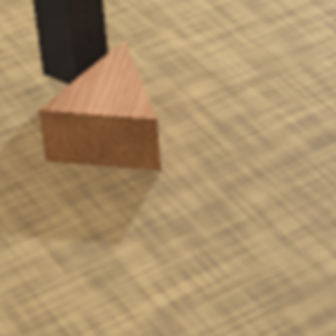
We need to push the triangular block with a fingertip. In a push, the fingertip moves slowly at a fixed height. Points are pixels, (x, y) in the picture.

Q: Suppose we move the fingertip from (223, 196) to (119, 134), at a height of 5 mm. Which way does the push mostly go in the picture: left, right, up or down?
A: left

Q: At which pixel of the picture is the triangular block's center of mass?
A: (110, 114)

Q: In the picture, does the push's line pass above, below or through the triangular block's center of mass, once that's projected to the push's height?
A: Through it

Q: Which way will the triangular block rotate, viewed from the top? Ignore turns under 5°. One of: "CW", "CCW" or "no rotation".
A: no rotation
